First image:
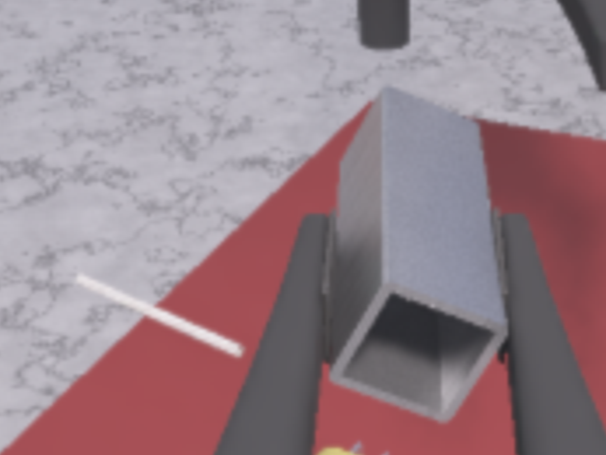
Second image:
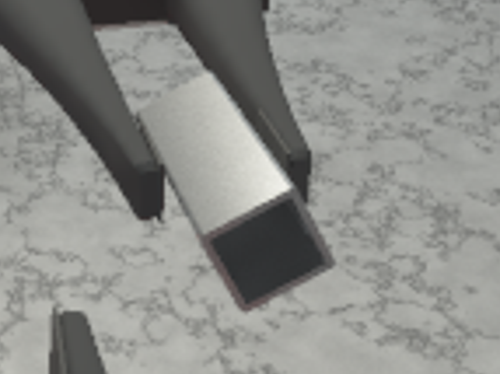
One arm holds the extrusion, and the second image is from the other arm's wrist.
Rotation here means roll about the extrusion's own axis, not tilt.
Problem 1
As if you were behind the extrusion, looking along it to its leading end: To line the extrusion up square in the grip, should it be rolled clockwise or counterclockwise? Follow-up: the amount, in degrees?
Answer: counterclockwise, 27°
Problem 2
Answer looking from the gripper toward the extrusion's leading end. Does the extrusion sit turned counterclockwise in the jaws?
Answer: no
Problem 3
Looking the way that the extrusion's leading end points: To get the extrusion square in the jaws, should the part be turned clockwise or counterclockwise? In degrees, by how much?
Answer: counterclockwise, 27°
